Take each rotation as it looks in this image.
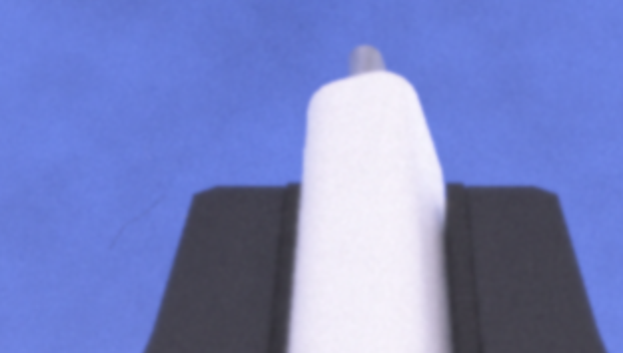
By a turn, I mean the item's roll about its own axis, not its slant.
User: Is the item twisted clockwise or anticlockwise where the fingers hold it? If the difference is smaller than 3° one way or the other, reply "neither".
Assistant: anticlockwise
